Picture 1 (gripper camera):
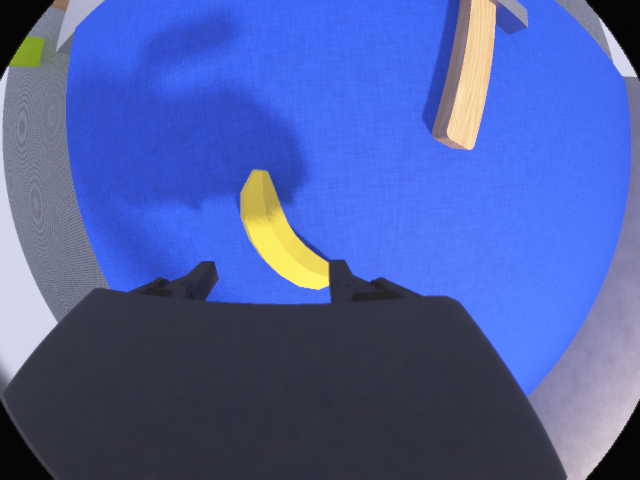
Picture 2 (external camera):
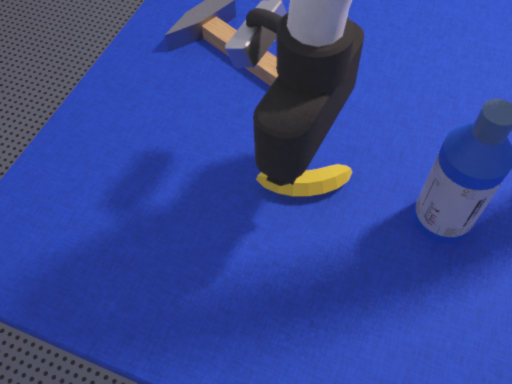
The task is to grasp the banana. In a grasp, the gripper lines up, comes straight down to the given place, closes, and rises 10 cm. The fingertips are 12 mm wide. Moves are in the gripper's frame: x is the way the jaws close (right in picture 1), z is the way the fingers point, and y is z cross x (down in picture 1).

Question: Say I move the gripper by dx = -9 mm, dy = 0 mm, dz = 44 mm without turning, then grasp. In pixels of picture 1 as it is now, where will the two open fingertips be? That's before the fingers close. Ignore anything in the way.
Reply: [228, 238] and [312, 236]

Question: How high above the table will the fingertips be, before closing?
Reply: 14 mm

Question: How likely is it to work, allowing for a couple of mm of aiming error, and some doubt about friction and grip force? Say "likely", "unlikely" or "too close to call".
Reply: too close to call
